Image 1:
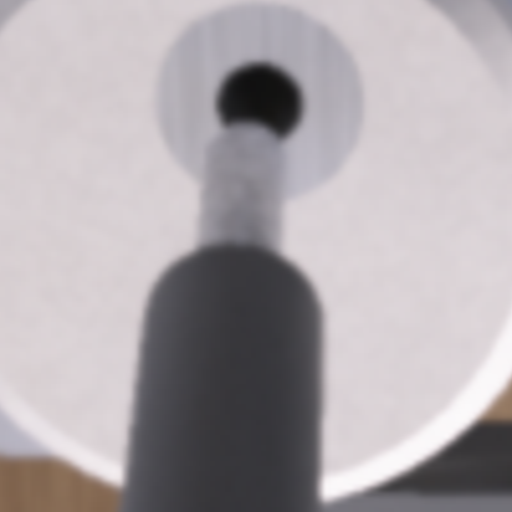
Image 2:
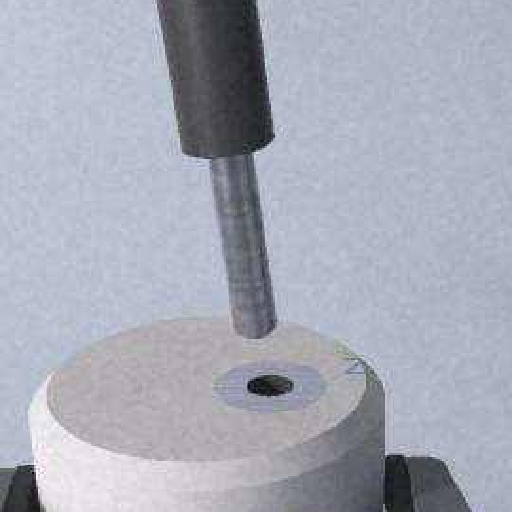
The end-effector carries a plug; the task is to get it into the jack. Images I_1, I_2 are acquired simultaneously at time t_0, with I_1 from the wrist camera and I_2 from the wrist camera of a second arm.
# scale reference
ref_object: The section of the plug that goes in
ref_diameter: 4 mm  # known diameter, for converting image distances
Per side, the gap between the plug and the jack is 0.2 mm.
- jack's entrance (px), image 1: [259, 104]
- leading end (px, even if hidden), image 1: [245, 158]
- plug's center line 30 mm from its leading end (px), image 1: [224, 457]
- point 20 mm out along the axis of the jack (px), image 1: [232, 238]
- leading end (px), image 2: [256, 332]
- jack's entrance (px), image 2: [270, 386]
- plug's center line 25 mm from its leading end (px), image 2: [215, 60]
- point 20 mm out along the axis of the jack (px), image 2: [263, 177]
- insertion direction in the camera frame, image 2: [0.03, 0.90, 0.43]
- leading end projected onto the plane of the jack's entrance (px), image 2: [258, 384]
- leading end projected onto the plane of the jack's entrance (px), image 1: [252, 124]
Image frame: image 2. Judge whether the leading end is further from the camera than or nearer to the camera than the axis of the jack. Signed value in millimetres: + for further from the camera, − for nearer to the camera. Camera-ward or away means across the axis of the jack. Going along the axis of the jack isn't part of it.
+0.4
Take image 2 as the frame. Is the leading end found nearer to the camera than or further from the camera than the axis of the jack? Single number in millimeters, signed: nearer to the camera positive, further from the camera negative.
-0.4
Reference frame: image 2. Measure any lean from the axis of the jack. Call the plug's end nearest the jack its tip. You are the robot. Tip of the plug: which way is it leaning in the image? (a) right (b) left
a
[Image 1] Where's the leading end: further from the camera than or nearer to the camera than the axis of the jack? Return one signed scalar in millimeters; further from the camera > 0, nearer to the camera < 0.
+1.1
